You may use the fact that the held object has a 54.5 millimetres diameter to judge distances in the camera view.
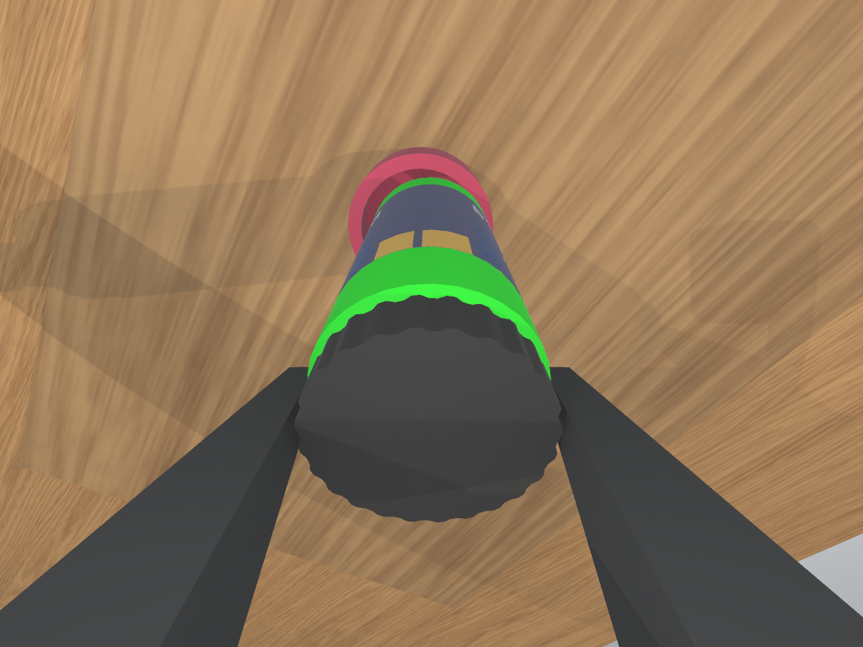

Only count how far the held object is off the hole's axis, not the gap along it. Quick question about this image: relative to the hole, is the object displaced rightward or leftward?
It's displaced rightward.
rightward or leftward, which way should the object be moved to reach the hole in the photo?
leftward
